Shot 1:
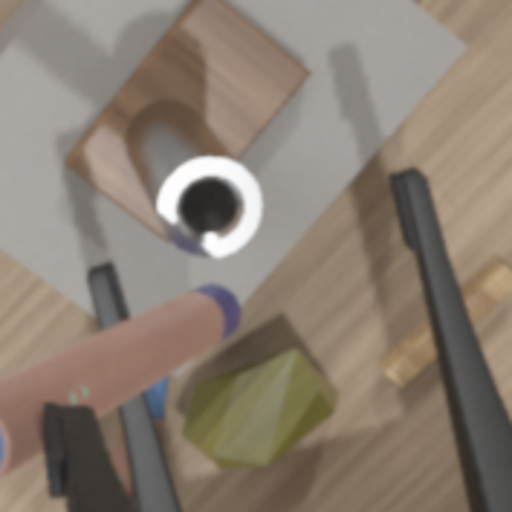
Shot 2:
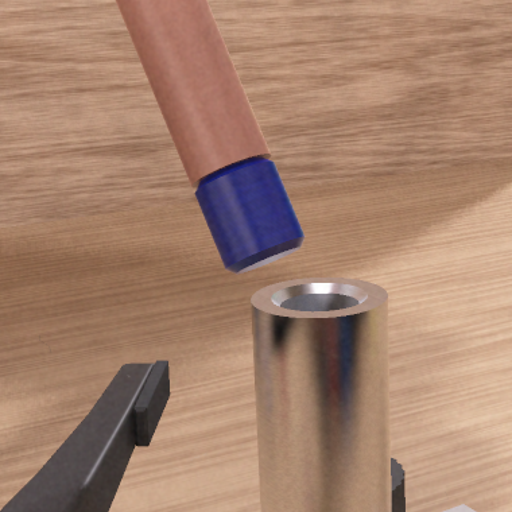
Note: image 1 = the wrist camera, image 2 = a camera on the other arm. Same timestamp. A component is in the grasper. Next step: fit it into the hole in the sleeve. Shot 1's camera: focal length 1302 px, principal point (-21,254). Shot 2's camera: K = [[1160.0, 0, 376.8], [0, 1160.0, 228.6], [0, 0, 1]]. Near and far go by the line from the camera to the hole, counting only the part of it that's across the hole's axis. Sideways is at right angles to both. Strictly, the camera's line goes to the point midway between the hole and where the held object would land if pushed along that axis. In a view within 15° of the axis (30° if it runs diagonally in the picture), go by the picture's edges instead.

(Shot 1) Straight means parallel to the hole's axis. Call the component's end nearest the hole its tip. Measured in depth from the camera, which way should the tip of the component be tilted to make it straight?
Toward the camera

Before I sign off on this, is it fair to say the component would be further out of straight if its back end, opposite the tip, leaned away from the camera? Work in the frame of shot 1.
No

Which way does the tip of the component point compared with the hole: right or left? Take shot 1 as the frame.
Right

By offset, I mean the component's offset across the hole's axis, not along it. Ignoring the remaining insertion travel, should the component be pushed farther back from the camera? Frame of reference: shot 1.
No.

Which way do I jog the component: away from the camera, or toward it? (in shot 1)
toward

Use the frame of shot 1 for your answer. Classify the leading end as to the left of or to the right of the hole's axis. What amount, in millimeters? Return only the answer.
Left, 8.6 mm

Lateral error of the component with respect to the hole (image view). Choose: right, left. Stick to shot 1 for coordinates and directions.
Left
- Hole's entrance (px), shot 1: (209,208)
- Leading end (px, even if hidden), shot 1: (214,311)
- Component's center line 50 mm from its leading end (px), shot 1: (120,362)
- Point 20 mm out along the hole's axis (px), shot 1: (229,238)
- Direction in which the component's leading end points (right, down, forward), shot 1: [0.44, -0.11, 0.89]
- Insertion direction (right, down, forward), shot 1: [0.00, -0.30, 0.96]
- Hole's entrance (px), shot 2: (319,296)
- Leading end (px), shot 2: (268,260)
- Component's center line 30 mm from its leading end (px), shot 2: (177,39)
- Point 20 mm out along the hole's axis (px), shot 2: (314,154)
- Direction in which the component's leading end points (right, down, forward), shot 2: [0.39, 0.92, -0.07]
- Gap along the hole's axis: 9.8 mm
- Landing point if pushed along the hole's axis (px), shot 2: (271,335)
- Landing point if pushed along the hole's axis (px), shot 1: (205,294)

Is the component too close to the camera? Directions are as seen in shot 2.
Yes.

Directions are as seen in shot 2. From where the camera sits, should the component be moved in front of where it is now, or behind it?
behind
